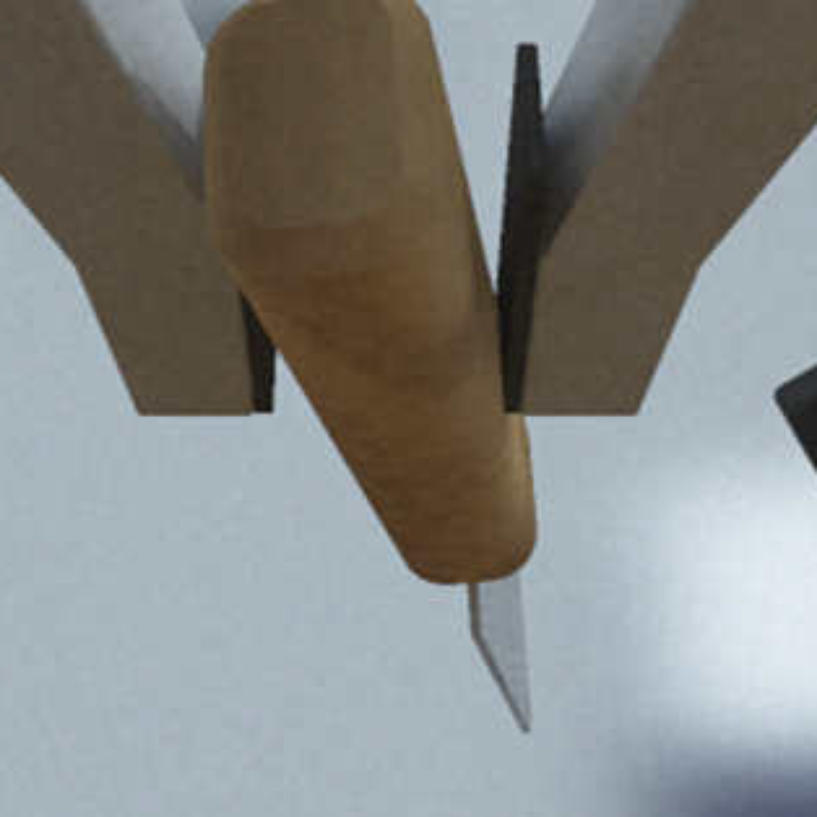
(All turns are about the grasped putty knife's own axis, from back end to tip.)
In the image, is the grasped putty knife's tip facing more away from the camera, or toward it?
away
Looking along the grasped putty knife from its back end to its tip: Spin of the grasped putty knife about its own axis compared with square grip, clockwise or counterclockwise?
counterclockwise
